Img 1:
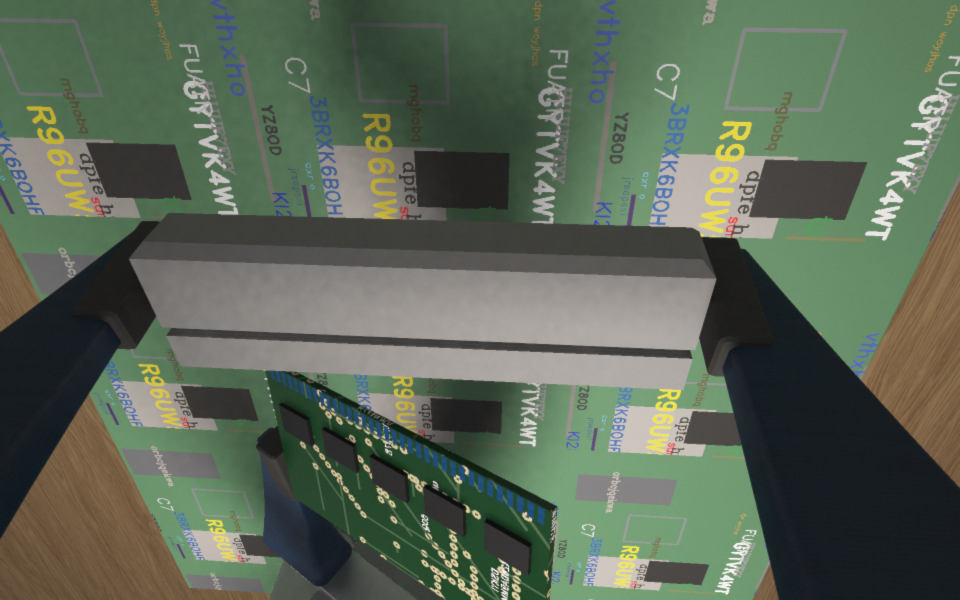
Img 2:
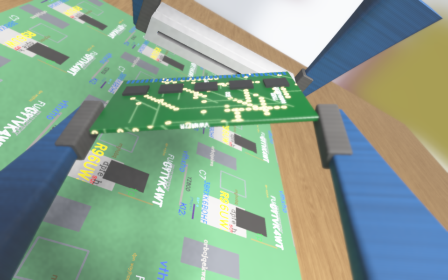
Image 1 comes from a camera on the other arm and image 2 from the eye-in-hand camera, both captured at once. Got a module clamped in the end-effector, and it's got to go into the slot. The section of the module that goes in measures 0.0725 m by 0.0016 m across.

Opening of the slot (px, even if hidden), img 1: [429, 352]
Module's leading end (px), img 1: [387, 421]
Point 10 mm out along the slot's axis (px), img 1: [432, 392]
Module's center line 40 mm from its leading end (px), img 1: [402, 559]
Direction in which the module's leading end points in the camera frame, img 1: [-0.01, -0.87, -0.50]
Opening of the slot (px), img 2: [225, 67]
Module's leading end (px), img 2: [206, 77]
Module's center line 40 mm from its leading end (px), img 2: [204, 121]
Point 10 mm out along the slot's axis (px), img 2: [225, 77]
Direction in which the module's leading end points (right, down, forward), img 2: [-0.04, -0.54, 0.84]
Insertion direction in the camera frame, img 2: [0.05, -0.66, 0.75]
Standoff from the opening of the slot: 18.6 mm
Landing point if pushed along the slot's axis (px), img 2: [209, 58]
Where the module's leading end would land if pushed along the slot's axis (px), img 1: [374, 351]
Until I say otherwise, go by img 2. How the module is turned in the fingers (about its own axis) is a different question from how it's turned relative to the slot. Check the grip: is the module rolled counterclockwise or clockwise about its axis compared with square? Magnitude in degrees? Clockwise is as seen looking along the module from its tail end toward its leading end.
Counterclockwise, 1°
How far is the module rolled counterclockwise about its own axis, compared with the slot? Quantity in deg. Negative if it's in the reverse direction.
31
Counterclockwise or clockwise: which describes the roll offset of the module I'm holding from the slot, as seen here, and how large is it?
Counterclockwise, 31°.
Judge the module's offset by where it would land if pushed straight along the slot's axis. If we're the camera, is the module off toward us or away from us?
toward us
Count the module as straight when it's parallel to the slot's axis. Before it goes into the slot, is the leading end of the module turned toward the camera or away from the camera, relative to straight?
away
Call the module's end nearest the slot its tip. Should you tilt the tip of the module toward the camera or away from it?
toward
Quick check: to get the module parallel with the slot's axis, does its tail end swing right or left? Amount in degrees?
Left, 4°
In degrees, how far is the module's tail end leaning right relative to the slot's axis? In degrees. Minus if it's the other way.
4
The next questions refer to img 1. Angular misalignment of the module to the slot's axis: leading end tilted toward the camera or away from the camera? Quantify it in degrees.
Away, 10°
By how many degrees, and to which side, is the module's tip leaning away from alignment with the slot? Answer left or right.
3 degrees, right
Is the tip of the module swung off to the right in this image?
Yes.
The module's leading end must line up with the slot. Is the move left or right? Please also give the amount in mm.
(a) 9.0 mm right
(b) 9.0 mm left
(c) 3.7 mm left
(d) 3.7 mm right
a
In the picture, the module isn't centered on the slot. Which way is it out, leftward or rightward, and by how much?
Leftward, 9.0 mm
